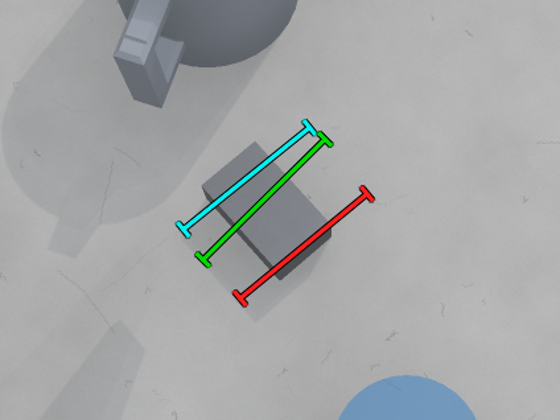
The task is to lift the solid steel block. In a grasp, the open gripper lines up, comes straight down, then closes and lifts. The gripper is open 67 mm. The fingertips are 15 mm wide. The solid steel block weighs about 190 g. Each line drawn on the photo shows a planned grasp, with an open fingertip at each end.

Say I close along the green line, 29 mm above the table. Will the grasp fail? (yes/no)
yes
